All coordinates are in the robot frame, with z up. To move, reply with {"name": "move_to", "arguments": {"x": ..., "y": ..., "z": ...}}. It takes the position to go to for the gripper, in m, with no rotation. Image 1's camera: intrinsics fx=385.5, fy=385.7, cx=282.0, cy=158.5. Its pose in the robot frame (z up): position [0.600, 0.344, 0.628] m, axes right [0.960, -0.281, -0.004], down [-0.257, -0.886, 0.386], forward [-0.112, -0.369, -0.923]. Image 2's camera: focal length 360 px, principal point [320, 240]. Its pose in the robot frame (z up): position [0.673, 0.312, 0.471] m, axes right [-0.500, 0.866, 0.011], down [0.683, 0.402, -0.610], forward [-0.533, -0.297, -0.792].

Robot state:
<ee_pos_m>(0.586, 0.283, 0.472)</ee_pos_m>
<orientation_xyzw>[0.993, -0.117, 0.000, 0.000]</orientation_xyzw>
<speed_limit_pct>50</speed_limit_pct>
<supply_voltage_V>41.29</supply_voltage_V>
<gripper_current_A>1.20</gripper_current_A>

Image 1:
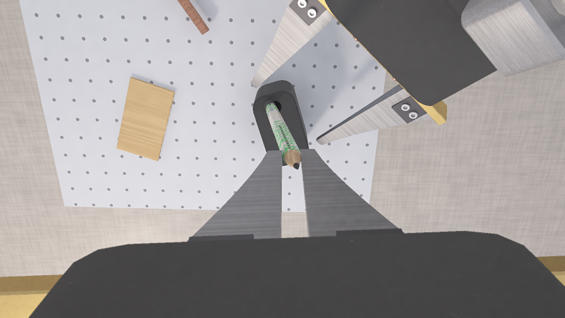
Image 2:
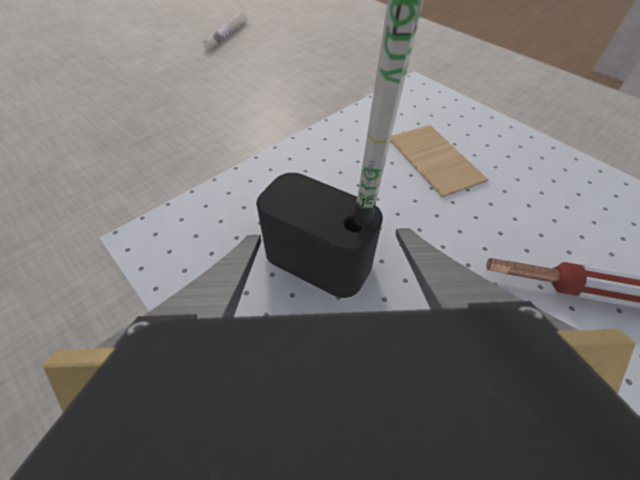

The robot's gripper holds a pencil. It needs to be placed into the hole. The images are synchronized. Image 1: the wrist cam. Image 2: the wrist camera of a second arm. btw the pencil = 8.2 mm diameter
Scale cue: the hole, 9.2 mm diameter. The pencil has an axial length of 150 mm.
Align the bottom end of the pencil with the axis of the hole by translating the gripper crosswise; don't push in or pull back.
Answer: {"name": "move_to", "arguments": {"x": 0.590, "y": 0.281, "z": 0.472}}
